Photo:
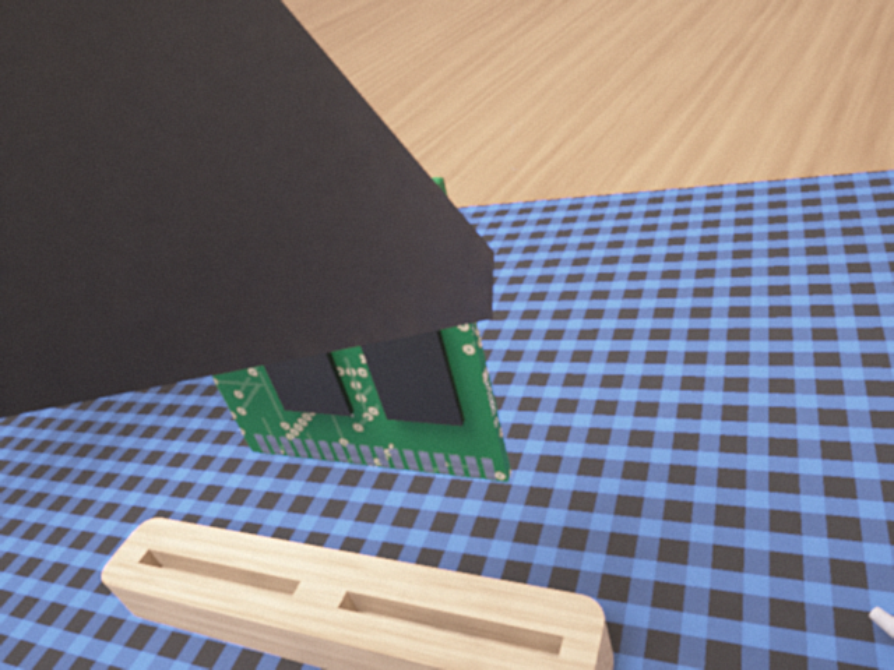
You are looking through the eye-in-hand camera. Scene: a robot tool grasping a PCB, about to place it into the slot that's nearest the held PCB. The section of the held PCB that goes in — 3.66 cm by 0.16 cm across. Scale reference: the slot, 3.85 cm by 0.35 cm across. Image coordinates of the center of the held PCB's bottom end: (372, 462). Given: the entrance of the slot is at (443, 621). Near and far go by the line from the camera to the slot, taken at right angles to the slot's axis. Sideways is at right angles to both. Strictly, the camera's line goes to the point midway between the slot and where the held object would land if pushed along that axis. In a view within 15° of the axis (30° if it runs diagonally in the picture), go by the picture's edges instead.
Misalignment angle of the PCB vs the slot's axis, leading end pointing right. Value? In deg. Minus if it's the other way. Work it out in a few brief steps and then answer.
Leading end at (372, 462)
10 mm back along its center line: (350, 405)
If it were straight, that would be at (346, 405)
The difference has a component of 3.5 px right
At about 8.48 px/mm, that's 3.5 / 8.48 = 0.4 mm
Its back end leans asin(0.4 / 10) = 2° that way, so its leading end points left
Answer: -2

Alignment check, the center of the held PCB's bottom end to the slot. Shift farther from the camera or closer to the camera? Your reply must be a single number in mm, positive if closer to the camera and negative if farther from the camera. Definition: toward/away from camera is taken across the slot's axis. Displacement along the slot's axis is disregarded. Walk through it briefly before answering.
Leading end at (372, 462), slot at (443, 621)
Gap along the axis ≈ 36.8 mm
Pushed straight in, it lands at (447, 622)
Its miss has a component of 3.3 px closer to the camera
Scale that way ≈ 5.52 px/mm
Offset = 3.3 / 5.52 = 0.6 mm
Answer: -0.6

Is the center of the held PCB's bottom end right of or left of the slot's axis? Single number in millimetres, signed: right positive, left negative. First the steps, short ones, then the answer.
Leading end at (372, 462), slot at (443, 621)
Gap along the axis ≈ 36.8 mm
Pushed straight in, it lands at (447, 622)
Its miss has a component of 3.2 px right
Scale that way ≈ 6.45 px/mm
Offset = 3.2 / 6.45 = 0.5 mm
Answer: 0.5

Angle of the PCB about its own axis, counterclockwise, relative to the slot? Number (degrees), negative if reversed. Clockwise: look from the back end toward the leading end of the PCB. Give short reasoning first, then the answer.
Across its leading end, its midline runs from (255, 449) to (510, 478)
Matched to the slot, that would run from (258, 445) to (508, 483)
So it's rolled about 2° counterclockwise
Answer: 2

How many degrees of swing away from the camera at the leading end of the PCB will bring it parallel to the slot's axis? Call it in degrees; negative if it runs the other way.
-2

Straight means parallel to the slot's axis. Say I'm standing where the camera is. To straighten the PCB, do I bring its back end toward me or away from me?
Away

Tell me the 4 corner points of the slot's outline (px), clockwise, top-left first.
(346, 590), (564, 636), (558, 658), (337, 608)

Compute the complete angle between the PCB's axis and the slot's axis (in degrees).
3 degrees
